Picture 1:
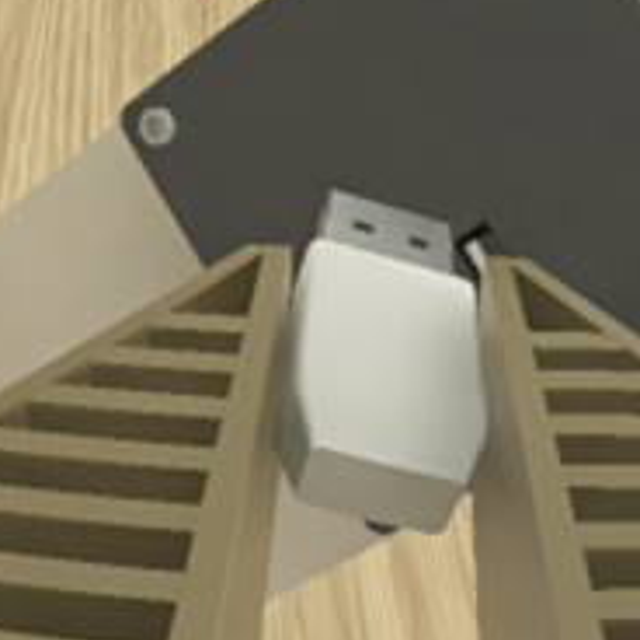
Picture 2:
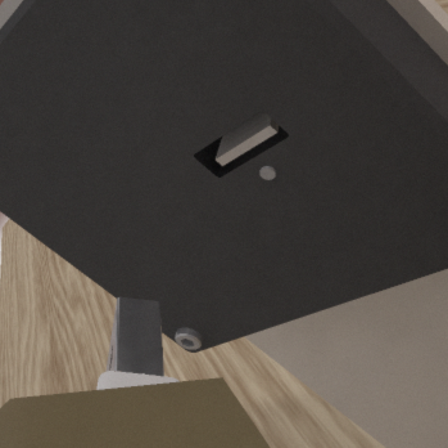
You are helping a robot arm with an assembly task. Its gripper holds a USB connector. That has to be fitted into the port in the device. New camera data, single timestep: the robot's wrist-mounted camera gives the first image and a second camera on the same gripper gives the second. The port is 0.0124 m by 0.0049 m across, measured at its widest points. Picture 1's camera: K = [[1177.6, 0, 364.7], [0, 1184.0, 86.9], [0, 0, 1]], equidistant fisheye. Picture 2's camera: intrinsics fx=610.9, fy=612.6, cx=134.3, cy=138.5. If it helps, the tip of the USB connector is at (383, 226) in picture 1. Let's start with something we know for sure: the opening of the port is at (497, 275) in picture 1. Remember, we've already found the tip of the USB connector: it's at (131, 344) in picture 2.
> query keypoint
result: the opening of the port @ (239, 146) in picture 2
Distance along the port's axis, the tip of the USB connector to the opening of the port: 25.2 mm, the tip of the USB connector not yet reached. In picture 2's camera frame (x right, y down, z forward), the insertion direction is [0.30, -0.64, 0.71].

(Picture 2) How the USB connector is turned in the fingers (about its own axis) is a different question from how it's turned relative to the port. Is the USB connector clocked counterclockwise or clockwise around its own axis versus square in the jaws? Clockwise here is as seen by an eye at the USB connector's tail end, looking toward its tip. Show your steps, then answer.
Across its tip, its midline runs from (110, 342) to (151, 346)
Square in the fingers, that would run from (110, 346) to (151, 342)
So it's rolled about 15° clockwise
Final answer: clockwise
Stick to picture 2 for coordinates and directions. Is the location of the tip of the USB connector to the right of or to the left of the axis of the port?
left
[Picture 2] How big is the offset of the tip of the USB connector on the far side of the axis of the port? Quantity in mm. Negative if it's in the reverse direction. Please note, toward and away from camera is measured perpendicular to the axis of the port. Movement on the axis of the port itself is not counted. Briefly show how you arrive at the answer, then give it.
Picture 2: tip at (131, 344), port at (239, 146)
Picture 1: tip at (383, 226), port at (497, 275)
Let g be the gap along the axis, d the offset away from picture 2's camera, and s the offset to the right in picture 2
s ≈ -5.0 mm
In picture 2 it looks 23.4 mm out along the axis: 0.67 g + 0.74 d + 0.04 s = 23.4
In picture 1 it looks -10.3 mm across the axis (down is positive): -0.89 d + 0.46 s = -10.3
Solving: g = 25.3 mm, d = 9.0 mm
Final answer: 9.0
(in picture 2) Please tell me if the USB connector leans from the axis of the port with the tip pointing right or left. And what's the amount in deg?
13° left
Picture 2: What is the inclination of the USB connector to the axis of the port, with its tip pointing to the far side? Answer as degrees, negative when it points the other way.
24
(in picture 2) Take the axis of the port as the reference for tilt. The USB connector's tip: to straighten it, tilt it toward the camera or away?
Toward, by 24°.
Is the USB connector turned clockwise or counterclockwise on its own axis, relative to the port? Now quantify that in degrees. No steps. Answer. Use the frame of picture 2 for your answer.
34° counterclockwise
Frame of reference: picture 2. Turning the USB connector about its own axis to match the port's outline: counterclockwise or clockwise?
clockwise
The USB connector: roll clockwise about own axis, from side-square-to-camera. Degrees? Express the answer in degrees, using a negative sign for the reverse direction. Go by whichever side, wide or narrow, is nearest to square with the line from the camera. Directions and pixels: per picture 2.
7
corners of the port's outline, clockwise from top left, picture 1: (451, 241), (485, 219), (544, 309), (509, 331)
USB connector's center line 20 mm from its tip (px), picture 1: (382, 342)
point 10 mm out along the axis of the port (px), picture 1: (479, 289)
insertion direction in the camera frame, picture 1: [0.30, 0.01, 0.95]
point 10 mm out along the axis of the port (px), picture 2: (223, 203)
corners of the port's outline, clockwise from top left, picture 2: (192, 155), (262, 109), (290, 135), (218, 178)
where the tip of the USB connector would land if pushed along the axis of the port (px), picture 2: (187, 181)
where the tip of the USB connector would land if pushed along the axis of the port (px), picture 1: (446, 203)
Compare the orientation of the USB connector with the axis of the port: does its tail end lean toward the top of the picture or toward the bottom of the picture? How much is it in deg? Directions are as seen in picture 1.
22° down
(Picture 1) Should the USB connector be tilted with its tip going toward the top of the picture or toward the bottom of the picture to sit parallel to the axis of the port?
down
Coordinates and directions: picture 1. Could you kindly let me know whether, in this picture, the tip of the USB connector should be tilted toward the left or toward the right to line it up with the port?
The tip should be tilted toward the right.
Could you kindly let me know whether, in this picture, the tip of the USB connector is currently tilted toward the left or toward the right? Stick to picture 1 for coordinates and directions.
The tip is tilted toward the left.
